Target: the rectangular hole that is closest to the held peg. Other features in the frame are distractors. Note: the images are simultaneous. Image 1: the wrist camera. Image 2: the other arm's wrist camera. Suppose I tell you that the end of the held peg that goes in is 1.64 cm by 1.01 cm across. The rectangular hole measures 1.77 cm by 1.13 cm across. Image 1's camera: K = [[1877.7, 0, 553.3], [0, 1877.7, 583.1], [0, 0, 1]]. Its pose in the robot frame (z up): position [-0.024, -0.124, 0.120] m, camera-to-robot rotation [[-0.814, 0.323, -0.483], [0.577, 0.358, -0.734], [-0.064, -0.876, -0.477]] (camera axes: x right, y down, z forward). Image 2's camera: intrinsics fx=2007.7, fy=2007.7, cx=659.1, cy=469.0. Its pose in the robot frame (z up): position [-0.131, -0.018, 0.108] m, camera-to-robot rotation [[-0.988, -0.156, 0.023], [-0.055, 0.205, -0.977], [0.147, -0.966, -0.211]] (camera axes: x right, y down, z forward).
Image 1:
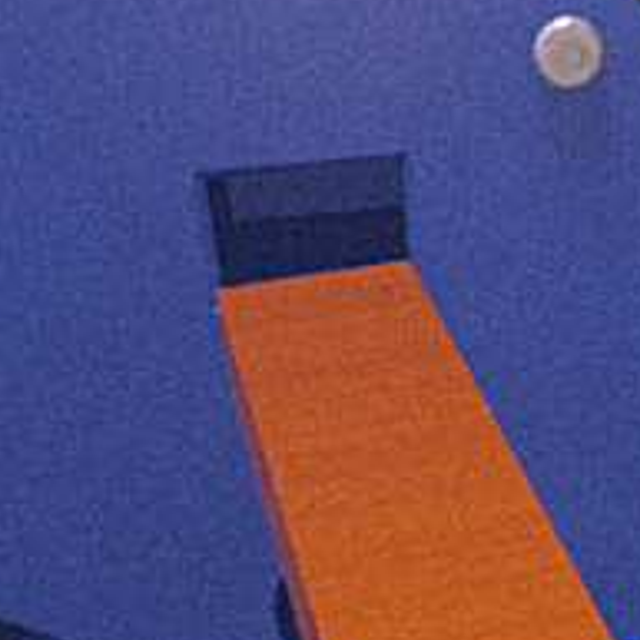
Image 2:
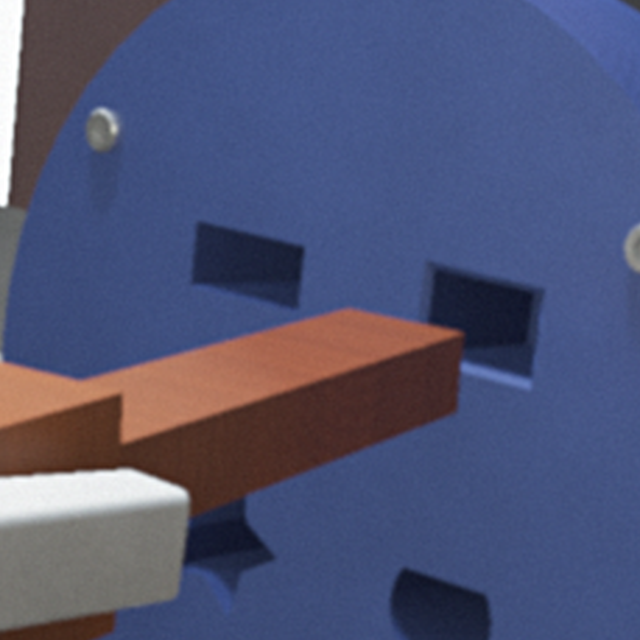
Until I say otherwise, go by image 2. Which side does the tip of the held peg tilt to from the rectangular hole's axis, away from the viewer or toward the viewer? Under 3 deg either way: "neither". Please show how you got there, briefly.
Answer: Tip at [404, 359]
50 mm back along its center line: [150, 443]
If it were straight, that would be at [95, 387]
The difference has a component of 43.3 px toward the viewer
At about 6.89 px/mm, that's 43.3 / 6.89 = 6.3 mm
Its back end leans asin(6.3 / 50) = 7° that way, so its tip points away from the viewer
So: Away

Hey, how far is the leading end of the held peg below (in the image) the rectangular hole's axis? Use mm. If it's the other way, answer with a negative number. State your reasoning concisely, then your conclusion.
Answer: Tip at [404, 359], rectangular hole at [477, 324]
Gap along the axis ≈ 14.7 mm
Pushed straight in, it lands at [476, 353]
Its miss has a component of 28.5 px toward the bottom of the picture
Scale that way ≈ 7.72 px/mm
Offset = 28.5 / 7.72 = 3.7 mm
So: +3.7

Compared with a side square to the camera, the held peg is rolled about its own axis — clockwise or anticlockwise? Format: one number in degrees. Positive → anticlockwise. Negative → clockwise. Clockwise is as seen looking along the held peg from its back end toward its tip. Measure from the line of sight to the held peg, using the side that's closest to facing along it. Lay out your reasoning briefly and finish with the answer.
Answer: Across its tip, its midline runs from [401, 395] to [407, 323]
Square to the camera, that would run from [416, 395] to [392, 324]
So it's rolled about 27° clockwise
So: -27

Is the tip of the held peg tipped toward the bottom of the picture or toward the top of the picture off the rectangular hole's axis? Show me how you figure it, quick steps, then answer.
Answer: Tip at [404, 359]
50 mm back along its center line: [150, 443]
If it were straight, that would be at [95, 387]
The difference has a component of 59.2 px toward the bottom of the picture
At about 9.79 px/mm, that's 59.2 / 9.79 = 6.0 mm
Its back end leans asin(6.0 / 50) = 7° that way, so its tip points toward the top of the picture
So: Up

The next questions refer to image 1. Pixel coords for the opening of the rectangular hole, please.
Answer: [310, 232]

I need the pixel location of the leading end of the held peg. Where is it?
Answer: [319, 327]

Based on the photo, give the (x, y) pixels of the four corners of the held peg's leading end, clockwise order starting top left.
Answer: [220, 291], [403, 263], [413, 361], [235, 390]

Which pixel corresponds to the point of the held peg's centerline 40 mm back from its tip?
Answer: [415, 566]

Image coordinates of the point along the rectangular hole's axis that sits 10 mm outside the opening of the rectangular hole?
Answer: [309, 268]

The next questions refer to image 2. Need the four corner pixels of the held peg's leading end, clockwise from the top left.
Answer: [352, 311], [462, 335], [456, 408], [348, 383]

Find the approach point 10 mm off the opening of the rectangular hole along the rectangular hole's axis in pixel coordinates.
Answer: [429, 327]

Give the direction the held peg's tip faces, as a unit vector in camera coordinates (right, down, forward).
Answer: [0.40, -0.22, 0.89]

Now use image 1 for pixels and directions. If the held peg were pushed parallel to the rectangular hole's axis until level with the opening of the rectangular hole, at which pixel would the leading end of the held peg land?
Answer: [319, 271]
